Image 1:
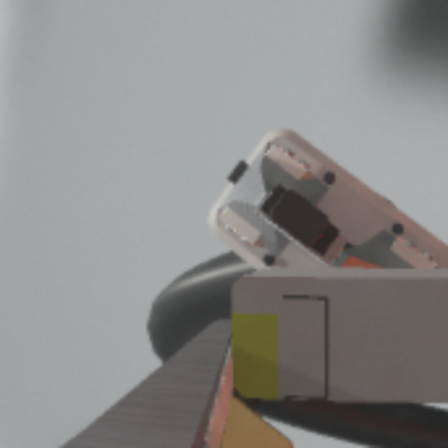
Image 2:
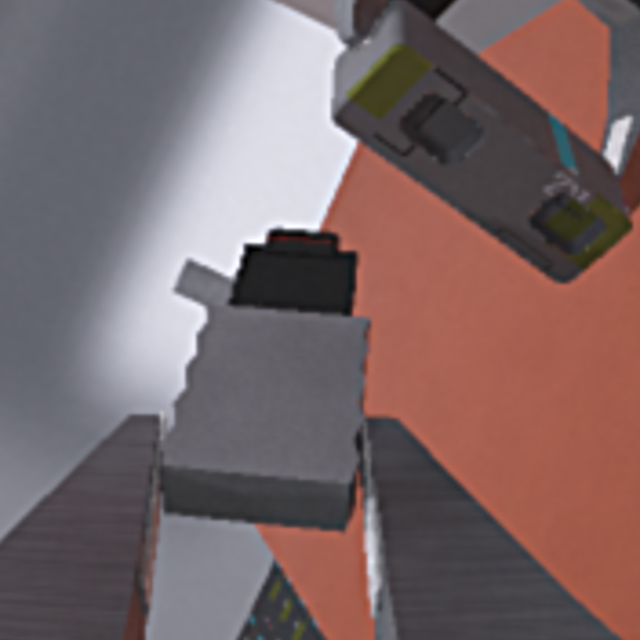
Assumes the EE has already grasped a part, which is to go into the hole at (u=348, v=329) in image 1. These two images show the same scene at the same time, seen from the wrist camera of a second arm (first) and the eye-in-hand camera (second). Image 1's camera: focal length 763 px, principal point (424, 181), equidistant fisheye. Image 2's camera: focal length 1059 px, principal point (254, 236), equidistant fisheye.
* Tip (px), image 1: (298, 217)
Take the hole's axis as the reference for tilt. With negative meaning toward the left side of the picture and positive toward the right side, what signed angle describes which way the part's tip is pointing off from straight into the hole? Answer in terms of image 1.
+7°
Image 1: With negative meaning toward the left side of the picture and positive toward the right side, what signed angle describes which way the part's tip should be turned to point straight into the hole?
-7°
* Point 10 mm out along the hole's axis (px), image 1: (352, 321)
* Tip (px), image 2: (303, 251)
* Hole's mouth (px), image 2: (441, 130)
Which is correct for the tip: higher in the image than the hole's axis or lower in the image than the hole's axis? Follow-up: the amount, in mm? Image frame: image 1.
Higher, 22.0 mm
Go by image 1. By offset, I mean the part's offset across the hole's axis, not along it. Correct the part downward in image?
Yes
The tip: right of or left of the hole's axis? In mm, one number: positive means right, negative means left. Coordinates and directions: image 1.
-14.3
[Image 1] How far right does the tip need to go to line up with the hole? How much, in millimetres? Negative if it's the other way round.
+14.3
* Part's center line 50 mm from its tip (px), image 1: (304, 231)
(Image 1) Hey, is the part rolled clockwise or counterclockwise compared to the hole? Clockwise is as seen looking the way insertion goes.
Counterclockwise
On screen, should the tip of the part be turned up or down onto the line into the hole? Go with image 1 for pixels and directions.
down
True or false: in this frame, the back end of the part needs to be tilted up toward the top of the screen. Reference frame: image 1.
True
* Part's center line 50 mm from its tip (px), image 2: (268, 431)
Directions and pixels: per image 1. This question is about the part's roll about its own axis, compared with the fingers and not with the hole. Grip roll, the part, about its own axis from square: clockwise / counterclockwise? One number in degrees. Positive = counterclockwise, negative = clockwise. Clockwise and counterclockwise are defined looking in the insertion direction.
-1
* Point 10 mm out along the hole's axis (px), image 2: (444, 158)
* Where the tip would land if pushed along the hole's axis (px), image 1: (277, 219)
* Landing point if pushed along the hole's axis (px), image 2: (311, 164)
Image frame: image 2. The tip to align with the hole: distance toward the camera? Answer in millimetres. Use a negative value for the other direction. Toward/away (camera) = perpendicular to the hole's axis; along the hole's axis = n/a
+7.5
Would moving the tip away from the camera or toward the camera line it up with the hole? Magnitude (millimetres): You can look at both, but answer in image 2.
Toward, 7.5 mm
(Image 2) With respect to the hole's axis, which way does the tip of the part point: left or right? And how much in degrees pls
Right, 2 degrees
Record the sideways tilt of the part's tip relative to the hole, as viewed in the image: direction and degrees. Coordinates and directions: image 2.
Right, 2°
